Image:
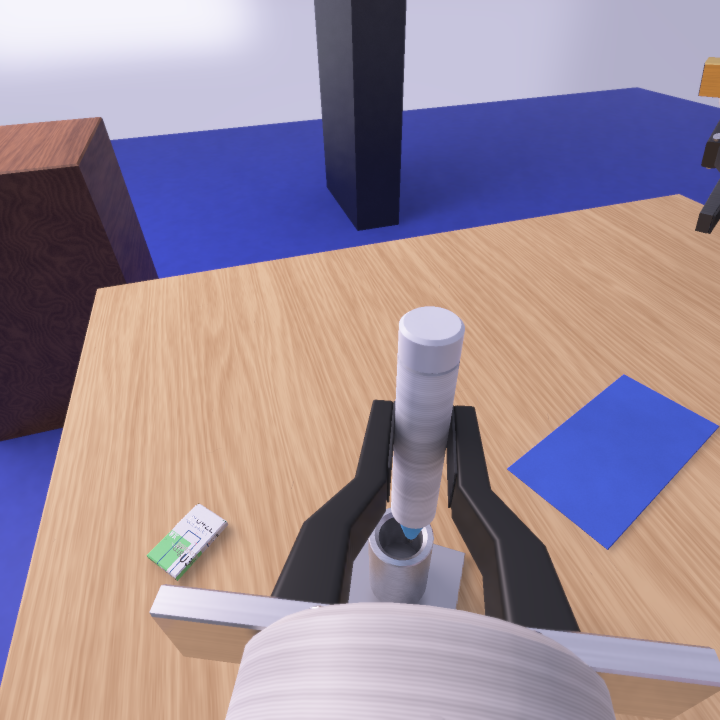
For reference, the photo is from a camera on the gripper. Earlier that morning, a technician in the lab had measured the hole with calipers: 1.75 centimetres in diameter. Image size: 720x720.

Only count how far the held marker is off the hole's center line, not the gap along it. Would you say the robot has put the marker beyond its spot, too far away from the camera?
No
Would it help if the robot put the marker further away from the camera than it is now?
Yes
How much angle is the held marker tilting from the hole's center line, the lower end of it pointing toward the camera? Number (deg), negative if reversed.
0
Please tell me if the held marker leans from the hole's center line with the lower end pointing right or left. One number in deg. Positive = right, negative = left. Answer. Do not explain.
0
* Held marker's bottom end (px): [410, 541]
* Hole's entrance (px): [401, 534]
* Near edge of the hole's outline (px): [399, 556]
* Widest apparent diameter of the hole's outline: 45 px
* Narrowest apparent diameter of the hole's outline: 41 px
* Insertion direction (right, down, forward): [0.02, 0.76, 0.65]
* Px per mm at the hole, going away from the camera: 2.4
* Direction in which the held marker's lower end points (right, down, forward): [0.02, 0.76, 0.65]
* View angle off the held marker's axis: 28°
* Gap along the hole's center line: 2 mm
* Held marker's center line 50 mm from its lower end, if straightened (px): [417, 461]
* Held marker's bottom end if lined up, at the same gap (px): [401, 532]
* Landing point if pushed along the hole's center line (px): [409, 543]
